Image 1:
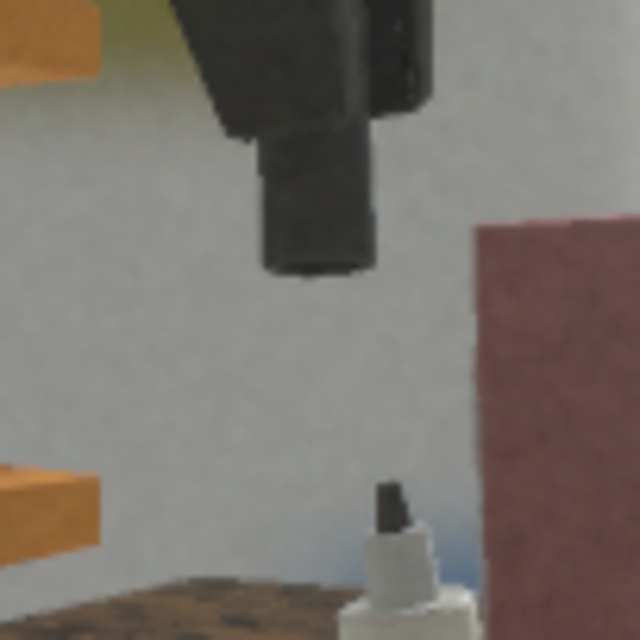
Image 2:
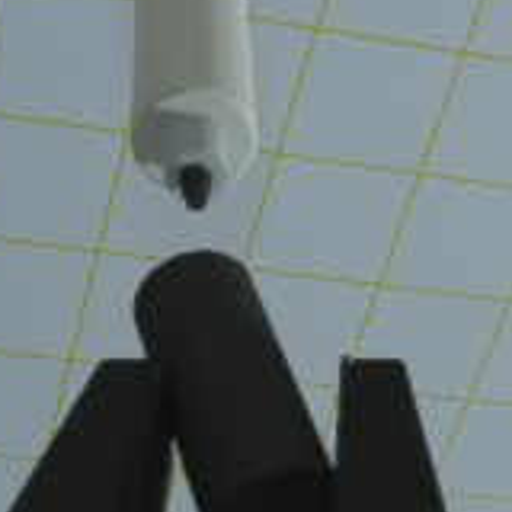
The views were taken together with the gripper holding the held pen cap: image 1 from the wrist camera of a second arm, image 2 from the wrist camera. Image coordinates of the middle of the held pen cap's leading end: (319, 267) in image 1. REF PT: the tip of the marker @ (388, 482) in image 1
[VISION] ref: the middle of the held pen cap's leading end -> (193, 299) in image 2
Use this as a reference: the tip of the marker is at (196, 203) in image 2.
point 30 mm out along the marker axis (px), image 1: (348, 196)
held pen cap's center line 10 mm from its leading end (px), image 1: (316, 174)
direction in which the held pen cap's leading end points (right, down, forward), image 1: [0.07, 0.98, -0.18]
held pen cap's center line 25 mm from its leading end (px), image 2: (258, 469)
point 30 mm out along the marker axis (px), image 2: (201, 378)
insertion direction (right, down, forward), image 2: [-0.12, -0.51, 0.85]
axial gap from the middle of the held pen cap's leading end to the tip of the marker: 23.2 mm
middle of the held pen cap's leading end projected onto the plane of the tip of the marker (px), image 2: (190, 171)
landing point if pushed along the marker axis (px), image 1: (350, 487)

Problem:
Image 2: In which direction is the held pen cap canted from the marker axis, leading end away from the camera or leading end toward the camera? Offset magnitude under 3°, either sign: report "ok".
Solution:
ok

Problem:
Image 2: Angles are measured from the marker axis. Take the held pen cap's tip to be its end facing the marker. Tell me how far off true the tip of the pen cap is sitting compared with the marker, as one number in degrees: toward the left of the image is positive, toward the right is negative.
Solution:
12°

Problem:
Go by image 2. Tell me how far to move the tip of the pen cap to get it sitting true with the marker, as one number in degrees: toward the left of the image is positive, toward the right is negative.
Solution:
-12°

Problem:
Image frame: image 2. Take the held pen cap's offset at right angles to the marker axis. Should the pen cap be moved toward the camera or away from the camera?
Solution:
away from the camera

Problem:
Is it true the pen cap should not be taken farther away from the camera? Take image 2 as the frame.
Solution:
No

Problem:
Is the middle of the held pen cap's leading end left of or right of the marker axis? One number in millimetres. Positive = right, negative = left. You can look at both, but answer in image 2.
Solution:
-0.6

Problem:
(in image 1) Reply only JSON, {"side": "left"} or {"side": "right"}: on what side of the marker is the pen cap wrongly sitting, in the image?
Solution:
{"side": "left"}

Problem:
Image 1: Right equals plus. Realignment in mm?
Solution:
3.9 mm
